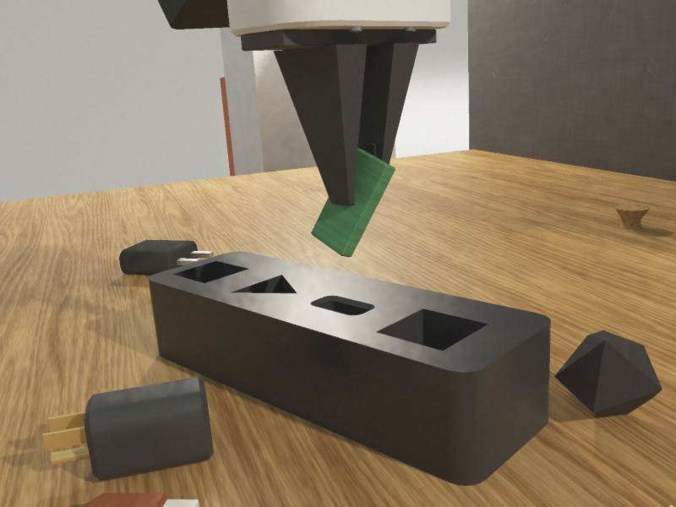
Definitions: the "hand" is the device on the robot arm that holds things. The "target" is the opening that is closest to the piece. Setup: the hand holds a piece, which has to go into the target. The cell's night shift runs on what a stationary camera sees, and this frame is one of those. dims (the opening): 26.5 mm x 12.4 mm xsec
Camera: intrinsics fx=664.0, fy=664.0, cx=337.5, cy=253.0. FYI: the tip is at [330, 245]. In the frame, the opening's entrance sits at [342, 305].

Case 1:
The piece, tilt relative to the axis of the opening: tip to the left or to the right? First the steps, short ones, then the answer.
Tip at [330, 245]
30 mm back along its center line: [360, 185]
If it were straight, that would be at [325, 179]
The difference has a component of 33.8 px to the right
At about 2.29 px/mm, that's 33.8 / 2.29 = 14.8 mm
Its upper end leans asin(14.8 / 30) = 30° that way, so its tip points to the left
Final answer: left
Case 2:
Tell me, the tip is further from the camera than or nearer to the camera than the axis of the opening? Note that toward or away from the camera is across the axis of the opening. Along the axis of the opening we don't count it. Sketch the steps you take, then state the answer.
Tip at [330, 245], opening at [342, 305]
Gap along the axis ≈ 27.0 mm
Pushed straight in, it lands at [334, 302]
Its miss has a component of 2.7 px further from the camera
Scale that way ≈ 0.74 px/mm
Offset = 2.7 / 0.74 = 3.6 mm
Final answer: further
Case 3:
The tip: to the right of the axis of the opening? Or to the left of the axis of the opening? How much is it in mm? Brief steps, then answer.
Tip at [330, 245], opening at [342, 305]
Gap along the axis ≈ 27.0 mm
Pushed straight in, it lands at [334, 302]
Its miss has a component of 7.7 px to the left
Scale that way ≈ 2.19 px/mm
Offset = 7.7 / 2.19 = 3.5 mm
Final answer: 3.5 mm left
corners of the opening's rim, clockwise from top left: [311, 303], [330, 296], [373, 306], [354, 314]
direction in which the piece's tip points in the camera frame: [-0.44, 0.87, 0.21]
